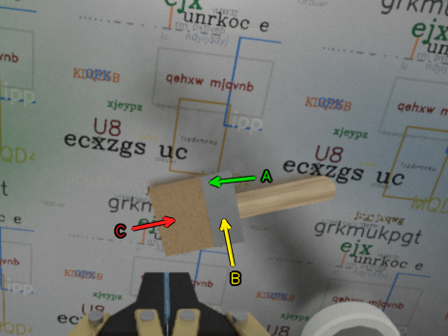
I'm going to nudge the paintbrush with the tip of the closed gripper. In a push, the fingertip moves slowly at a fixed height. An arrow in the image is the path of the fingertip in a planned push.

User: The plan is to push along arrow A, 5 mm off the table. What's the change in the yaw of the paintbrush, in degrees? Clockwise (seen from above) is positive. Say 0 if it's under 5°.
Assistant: -22
